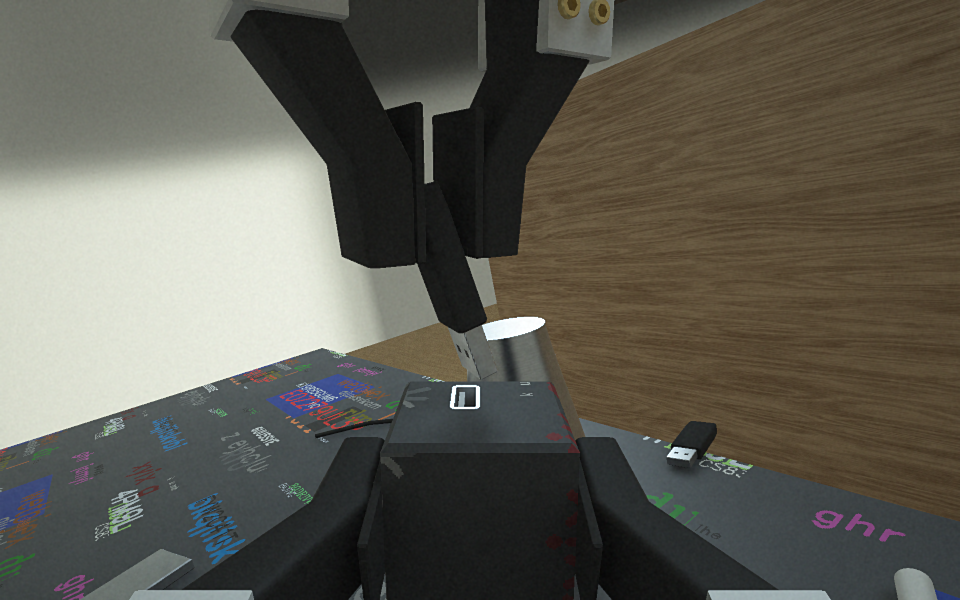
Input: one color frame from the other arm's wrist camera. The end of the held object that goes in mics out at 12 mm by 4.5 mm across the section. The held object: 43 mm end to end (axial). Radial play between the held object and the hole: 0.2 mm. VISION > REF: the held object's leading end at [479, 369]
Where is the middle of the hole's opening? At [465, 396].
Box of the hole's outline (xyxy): [453, 387, 476, 407]
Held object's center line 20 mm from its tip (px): [450, 289]
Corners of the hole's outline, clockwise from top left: [456, 387], [476, 387], [475, 407], [453, 407]
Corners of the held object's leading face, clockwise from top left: [462, 366], [478, 358], [498, 371], [480, 380]
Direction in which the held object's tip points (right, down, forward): [0.32, 0.91, 0.27]
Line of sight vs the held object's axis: 67.5 degrees
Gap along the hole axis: 7 mm
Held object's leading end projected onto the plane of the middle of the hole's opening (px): [479, 398]
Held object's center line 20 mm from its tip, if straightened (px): [479, 283]
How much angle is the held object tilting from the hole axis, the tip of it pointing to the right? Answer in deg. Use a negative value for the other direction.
18.6
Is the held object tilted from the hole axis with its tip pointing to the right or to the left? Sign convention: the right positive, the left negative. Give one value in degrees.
18.6
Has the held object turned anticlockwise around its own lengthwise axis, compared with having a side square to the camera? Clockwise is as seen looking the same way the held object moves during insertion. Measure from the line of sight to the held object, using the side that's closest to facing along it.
Yes
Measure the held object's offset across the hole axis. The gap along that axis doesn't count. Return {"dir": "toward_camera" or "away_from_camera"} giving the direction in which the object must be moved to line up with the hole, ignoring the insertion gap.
{"dir": "away_from_camera"}
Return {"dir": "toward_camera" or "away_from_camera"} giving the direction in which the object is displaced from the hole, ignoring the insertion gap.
{"dir": "toward_camera"}
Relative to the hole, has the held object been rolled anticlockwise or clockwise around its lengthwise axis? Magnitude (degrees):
22.4 degrees anticlockwise
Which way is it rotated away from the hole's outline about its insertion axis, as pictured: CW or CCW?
CCW
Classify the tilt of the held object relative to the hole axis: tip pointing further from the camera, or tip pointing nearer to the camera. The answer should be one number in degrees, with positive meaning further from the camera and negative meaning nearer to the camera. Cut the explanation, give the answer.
4.2
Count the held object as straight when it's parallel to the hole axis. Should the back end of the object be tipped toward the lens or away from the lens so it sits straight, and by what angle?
Away from the lens, 4.2°
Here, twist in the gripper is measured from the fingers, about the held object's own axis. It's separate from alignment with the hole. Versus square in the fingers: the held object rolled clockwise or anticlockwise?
Clockwise
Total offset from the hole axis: 4 mm
